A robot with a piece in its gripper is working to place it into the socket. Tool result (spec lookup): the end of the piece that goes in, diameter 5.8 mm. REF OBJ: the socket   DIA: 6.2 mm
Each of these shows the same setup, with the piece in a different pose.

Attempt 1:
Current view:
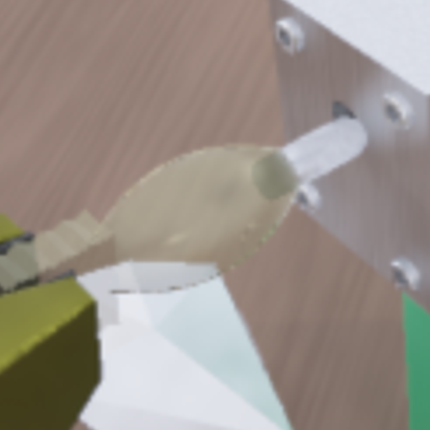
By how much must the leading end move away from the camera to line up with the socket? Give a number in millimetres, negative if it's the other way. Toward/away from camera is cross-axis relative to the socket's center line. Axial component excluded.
2
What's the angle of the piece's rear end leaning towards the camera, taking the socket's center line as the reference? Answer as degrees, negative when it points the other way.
7

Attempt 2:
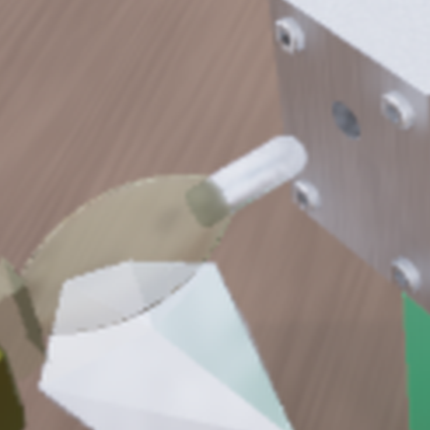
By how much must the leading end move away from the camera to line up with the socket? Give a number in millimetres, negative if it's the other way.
0
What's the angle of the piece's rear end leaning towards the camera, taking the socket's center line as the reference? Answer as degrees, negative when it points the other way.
0

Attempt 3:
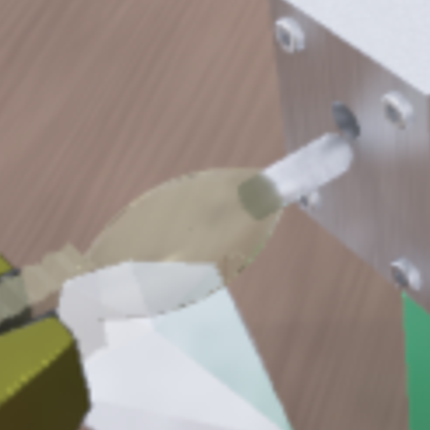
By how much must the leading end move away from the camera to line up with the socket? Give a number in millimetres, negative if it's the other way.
-3
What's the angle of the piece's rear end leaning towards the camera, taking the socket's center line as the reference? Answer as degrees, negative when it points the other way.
3

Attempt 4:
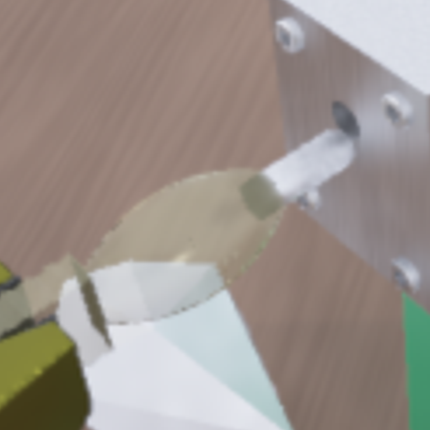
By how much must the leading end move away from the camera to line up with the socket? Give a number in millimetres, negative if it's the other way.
-3
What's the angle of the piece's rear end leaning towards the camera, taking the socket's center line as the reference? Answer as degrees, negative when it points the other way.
-2

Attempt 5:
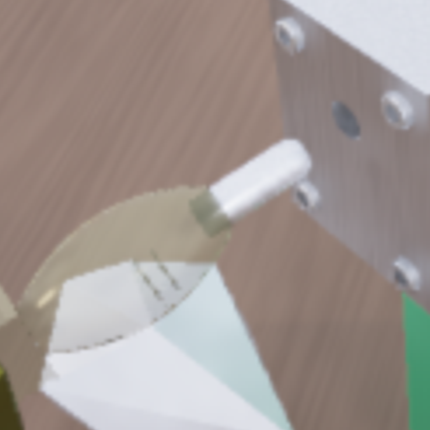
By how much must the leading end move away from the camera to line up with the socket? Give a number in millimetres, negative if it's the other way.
2
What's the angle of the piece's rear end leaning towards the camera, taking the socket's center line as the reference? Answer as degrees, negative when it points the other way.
-12

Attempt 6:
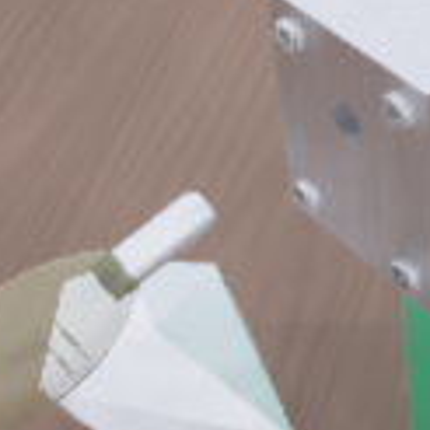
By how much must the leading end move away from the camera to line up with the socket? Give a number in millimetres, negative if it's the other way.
0
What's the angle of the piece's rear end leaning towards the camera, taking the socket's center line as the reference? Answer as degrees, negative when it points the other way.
-8

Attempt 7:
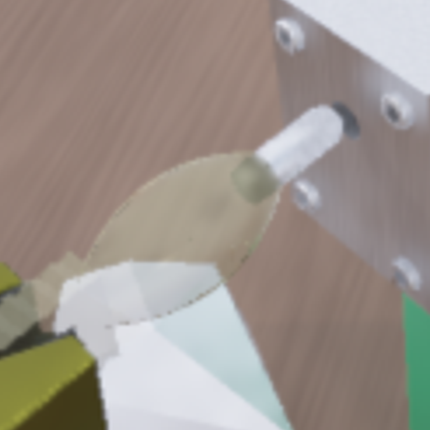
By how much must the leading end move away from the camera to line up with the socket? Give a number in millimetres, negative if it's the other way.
3
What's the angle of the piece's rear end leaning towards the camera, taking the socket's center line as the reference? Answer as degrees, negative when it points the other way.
5

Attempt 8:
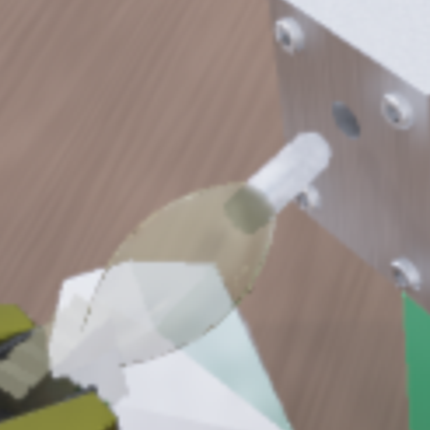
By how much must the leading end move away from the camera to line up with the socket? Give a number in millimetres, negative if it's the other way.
1
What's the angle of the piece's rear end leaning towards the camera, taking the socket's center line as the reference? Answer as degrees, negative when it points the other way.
10
